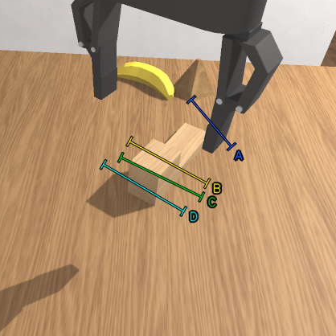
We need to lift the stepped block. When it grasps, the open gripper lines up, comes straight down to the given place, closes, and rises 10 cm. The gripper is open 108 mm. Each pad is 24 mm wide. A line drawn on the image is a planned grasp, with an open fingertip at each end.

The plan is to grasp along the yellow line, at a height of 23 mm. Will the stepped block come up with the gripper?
Yes
